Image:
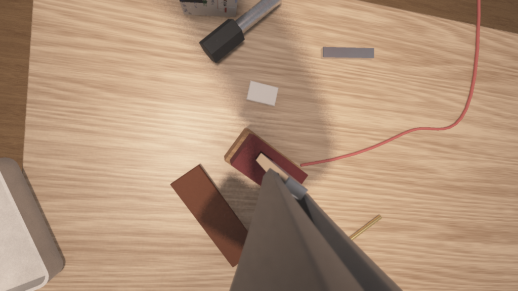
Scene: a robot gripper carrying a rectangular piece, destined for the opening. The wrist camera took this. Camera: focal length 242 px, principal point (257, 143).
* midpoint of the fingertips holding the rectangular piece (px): (285, 184)
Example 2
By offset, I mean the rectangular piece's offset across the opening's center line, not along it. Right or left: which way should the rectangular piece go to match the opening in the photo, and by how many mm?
Right, 4.4 mm
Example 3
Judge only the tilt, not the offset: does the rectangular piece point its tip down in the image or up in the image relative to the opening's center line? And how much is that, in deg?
4° up
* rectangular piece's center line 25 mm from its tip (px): (276, 171)
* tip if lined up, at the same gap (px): (272, 165)
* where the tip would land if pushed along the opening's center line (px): (257, 155)
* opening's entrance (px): (264, 159)
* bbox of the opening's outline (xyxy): [255, 151, 273, 167]
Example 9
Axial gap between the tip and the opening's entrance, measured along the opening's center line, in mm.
Can't tell exactly from nearly end-on: roughly 17 to 35 mm. A side view would help.
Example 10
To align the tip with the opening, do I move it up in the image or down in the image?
down
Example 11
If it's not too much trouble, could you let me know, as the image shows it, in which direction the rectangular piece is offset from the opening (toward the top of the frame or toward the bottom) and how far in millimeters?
Toward the top of the frame, 2.6 mm
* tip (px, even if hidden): (265, 160)
